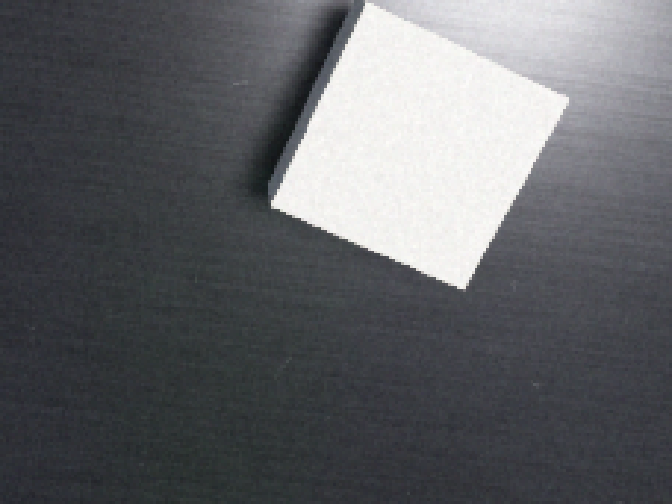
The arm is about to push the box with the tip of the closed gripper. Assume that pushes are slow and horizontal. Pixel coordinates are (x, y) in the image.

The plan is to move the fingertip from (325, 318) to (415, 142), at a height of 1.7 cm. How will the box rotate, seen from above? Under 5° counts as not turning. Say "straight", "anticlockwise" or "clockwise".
straight
